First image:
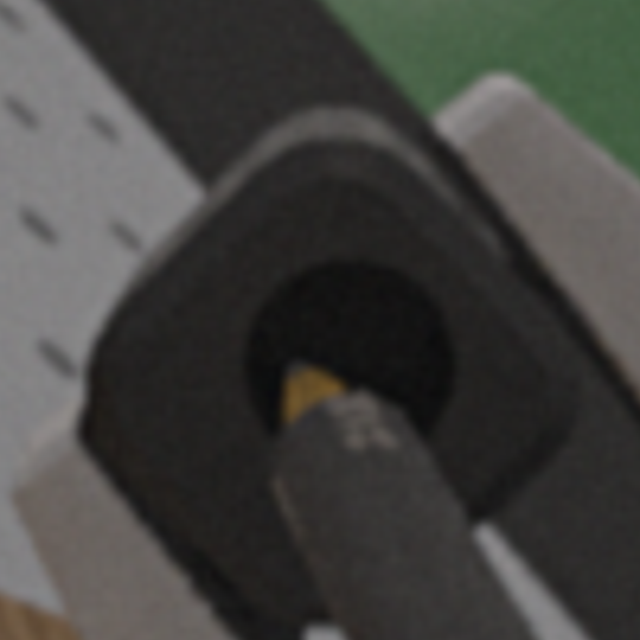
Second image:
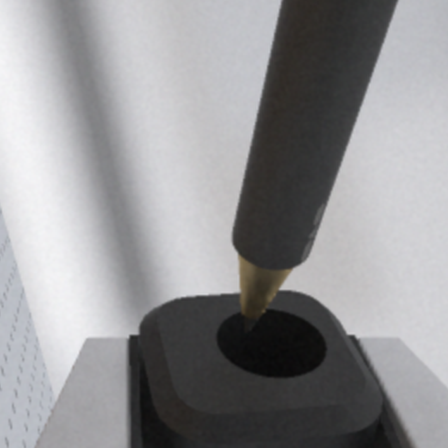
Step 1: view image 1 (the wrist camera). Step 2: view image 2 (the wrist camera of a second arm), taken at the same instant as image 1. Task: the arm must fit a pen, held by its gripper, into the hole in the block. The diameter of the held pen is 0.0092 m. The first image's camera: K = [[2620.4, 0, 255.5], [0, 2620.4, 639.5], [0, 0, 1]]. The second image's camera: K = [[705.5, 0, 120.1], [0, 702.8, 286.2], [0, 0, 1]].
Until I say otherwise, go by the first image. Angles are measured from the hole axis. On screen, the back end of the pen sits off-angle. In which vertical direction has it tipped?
Down
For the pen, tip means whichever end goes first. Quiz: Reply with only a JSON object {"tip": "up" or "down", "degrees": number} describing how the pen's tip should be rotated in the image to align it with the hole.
{"tip": "down", "degrees": 10.8}
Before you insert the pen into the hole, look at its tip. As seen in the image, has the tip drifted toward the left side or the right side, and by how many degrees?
The left side, 10.5 degrees
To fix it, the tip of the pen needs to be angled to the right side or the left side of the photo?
It needs to be angled to the right side.
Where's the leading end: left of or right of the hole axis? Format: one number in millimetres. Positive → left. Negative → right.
4
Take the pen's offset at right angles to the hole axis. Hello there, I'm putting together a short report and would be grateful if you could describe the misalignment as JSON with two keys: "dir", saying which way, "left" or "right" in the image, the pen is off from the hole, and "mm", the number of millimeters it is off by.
{"dir": "left", "mm": 4}
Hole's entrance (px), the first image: (349, 365)
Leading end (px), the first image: (296, 369)
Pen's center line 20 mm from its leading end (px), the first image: (353, 479)
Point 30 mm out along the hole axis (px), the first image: (355, 445)
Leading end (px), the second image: (246, 329)
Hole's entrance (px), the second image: (271, 341)
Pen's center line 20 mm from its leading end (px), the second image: (275, 224)
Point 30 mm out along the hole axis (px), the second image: (305, 125)
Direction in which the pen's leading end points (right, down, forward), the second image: [-0.03, 0.64, 0.77]
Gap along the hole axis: 0 mm
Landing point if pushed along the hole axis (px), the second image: (246, 331)
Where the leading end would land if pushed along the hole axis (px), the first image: (296, 368)
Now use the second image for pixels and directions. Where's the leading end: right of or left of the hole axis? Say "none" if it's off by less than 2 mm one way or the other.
Left
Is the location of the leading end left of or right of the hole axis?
Left
